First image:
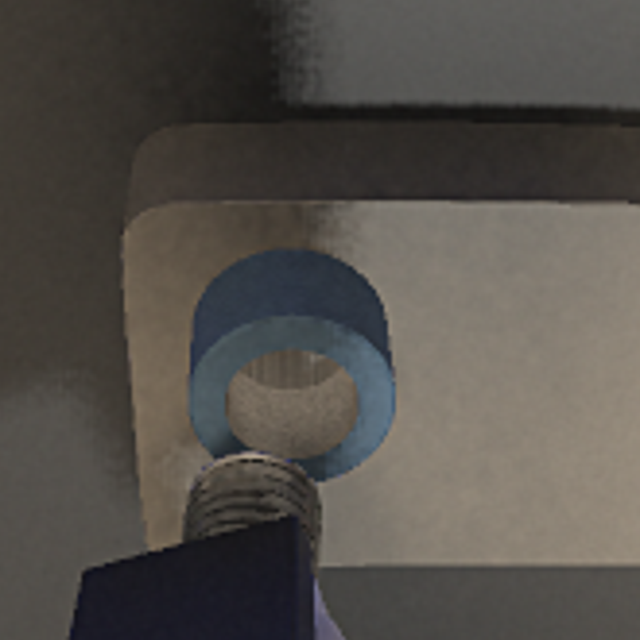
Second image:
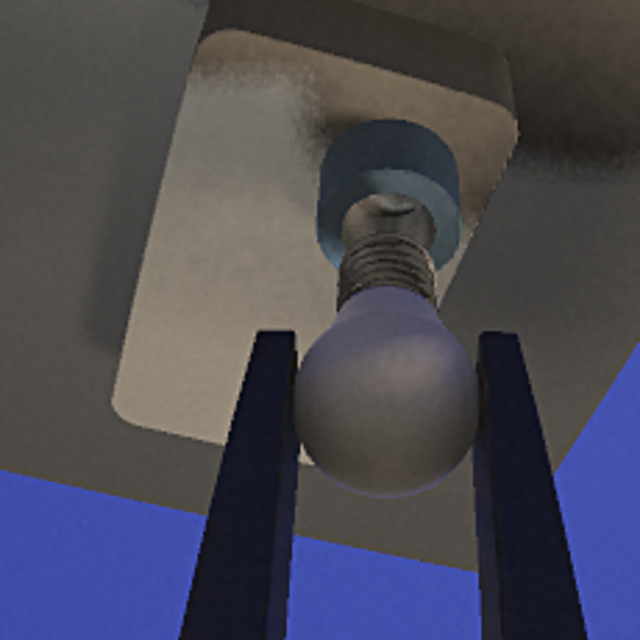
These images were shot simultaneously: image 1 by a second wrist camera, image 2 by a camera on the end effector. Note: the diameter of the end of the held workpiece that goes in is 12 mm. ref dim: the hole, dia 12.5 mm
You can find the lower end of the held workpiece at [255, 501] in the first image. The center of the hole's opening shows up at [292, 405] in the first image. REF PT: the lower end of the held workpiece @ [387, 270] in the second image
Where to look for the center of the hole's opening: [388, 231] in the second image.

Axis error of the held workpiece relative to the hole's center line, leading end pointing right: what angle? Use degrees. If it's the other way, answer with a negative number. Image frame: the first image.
4
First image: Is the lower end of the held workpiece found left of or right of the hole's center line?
left
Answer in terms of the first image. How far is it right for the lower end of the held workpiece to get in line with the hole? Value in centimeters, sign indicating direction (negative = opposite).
0.34
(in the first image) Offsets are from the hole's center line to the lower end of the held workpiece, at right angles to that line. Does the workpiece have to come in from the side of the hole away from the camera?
Yes
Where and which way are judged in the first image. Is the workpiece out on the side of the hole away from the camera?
Yes
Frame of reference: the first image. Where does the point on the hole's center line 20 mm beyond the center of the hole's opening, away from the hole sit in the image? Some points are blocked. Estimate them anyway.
[296, 540]
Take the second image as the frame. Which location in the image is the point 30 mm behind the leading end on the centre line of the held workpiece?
[386, 436]
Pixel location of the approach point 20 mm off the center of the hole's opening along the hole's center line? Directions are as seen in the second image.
[387, 331]
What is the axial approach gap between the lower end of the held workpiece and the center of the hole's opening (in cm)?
1.30 cm
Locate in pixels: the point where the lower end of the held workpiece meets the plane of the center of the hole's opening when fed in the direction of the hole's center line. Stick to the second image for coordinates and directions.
[388, 209]
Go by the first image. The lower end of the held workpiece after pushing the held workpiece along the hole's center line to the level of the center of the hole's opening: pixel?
[255, 417]
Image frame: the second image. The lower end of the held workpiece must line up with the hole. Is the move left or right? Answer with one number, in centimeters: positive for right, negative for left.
0.01
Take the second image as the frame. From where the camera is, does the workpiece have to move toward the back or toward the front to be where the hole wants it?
back
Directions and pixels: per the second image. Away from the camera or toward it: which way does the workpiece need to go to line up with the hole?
away
